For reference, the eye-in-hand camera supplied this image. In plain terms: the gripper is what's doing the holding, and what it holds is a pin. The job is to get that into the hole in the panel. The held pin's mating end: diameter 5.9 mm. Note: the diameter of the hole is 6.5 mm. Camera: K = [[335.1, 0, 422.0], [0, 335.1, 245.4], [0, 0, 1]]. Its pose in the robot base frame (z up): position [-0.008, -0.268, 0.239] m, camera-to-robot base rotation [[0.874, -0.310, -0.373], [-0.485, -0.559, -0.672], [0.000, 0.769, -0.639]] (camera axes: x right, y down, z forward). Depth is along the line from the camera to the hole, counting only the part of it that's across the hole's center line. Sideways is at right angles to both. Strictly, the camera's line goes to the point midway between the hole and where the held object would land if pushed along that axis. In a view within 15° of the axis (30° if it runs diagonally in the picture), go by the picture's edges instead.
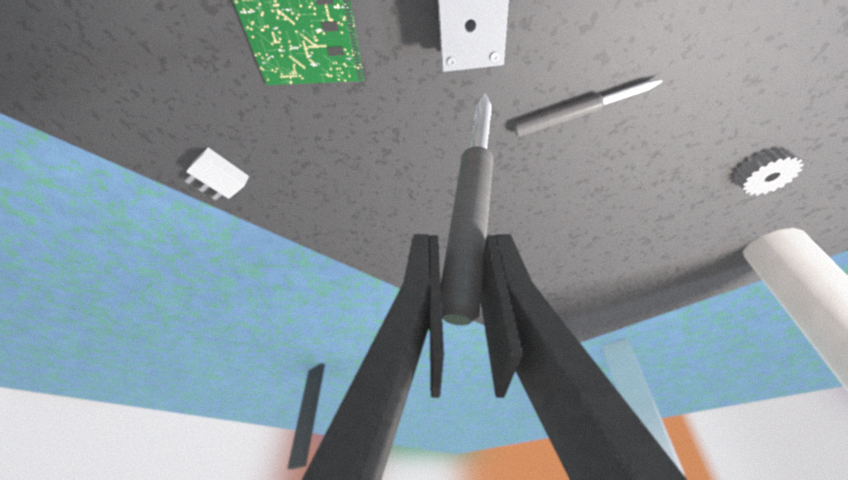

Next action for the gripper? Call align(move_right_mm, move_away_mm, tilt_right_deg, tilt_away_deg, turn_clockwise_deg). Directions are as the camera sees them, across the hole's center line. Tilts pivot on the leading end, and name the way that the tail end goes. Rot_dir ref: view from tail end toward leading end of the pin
align(1.1, -3.6, 12, -2, 0)
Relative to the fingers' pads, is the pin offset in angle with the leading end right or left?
right
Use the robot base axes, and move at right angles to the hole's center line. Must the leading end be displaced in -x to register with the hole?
no
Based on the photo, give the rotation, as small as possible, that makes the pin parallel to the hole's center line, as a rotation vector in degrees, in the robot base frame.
[-1, 12, 0]
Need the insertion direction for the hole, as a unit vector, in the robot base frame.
[0.00, 0.00, -1.00]
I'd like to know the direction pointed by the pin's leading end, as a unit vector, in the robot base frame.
[0.21, 0.01, -0.98]
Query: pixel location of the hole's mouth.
(470,25)
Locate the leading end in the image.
(485,94)
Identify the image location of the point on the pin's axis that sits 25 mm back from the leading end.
(480,132)
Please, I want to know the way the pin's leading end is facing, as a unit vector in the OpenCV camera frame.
[0.17, -0.82, 0.54]
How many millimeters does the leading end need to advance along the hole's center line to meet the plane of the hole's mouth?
70 mm
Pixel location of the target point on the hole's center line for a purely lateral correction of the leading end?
(485,85)
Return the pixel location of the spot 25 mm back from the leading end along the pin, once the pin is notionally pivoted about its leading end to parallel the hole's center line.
(493,126)
